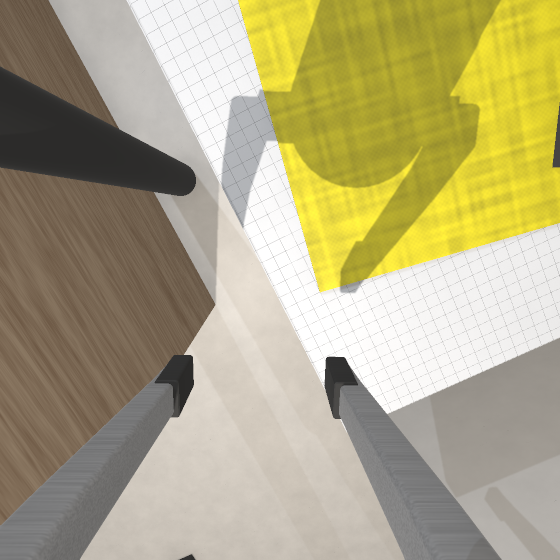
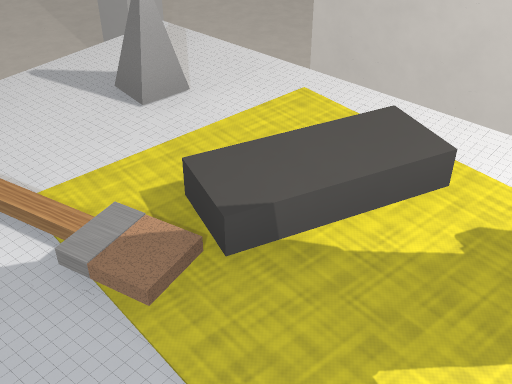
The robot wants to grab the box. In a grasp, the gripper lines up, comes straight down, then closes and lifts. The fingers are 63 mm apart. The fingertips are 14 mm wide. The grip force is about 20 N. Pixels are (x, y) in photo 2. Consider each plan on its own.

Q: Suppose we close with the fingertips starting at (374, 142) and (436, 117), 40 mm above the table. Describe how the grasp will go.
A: The fingers miss it, and close on air.

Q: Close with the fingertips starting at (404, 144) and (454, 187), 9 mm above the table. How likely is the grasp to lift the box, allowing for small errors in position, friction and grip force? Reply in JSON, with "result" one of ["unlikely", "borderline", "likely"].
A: {"result": "unlikely"}
